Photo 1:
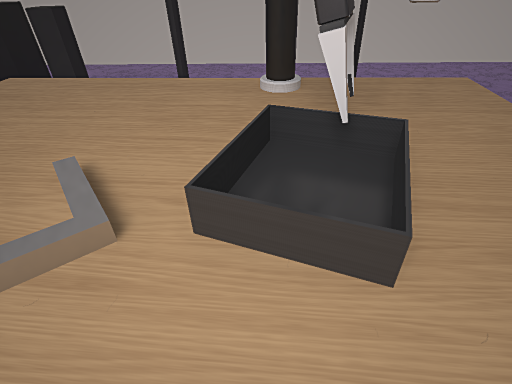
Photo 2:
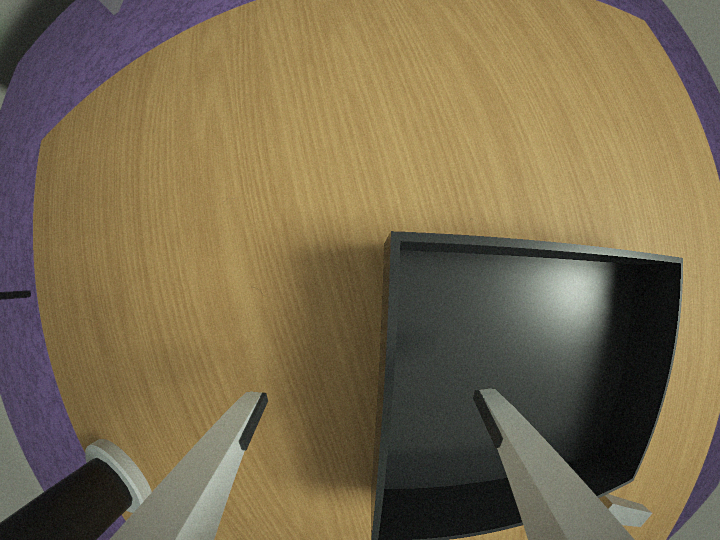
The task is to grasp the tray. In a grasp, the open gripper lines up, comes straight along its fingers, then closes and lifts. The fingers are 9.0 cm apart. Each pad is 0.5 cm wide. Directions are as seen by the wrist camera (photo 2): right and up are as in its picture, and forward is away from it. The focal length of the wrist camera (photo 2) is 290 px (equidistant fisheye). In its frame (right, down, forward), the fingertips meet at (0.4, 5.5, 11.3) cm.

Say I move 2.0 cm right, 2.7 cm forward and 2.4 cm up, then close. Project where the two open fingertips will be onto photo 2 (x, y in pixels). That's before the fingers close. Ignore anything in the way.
(319, 332) and (493, 327)

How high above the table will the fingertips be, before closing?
3.2 cm

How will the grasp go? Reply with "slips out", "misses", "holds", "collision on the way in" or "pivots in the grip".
holds

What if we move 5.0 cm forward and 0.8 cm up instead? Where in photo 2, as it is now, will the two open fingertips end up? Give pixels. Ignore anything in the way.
(291, 349) and (443, 347)

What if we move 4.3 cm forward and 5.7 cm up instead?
(286, 267) and (449, 264)

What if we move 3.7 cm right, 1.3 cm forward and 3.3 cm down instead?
(352, 445) and (517, 429)

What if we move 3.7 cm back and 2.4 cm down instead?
(247, 489) and (497, 486)

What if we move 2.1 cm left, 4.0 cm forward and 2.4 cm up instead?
(251, 325) and (412, 326)

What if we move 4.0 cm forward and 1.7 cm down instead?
(290, 395) and (445, 393)

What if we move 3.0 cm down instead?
(274, 451) and (465, 449)

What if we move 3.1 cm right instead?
(338, 400) and (532, 385)
